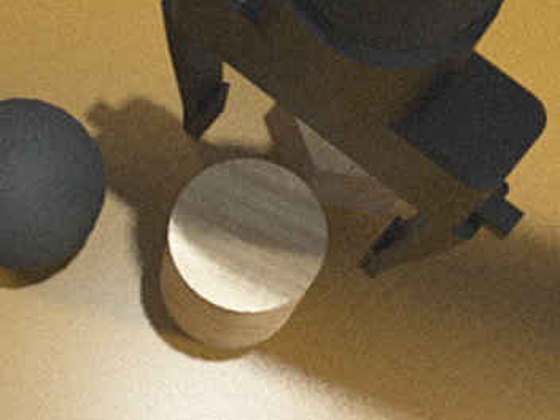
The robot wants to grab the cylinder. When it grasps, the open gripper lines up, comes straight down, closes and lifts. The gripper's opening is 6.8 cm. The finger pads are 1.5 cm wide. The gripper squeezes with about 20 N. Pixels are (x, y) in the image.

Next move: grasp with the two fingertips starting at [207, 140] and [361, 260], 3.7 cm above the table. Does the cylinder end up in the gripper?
No.
